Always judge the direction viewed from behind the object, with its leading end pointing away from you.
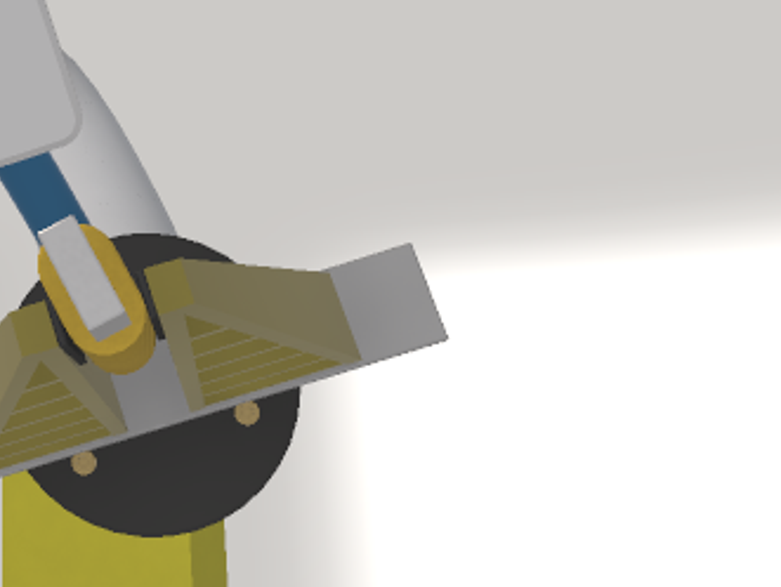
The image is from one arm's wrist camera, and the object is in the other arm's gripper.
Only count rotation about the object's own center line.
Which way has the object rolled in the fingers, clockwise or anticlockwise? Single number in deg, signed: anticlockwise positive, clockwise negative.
-11
